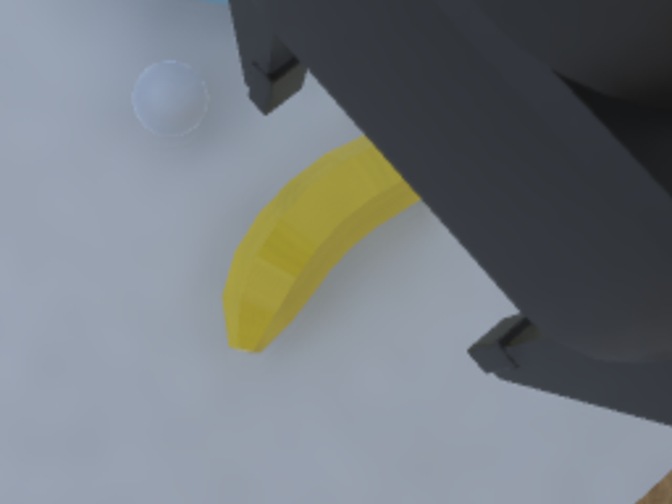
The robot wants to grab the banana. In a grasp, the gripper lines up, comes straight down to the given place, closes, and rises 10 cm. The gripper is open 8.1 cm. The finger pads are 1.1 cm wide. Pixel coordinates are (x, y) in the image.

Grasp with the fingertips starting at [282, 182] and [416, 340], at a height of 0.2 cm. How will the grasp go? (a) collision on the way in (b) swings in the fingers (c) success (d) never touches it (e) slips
c
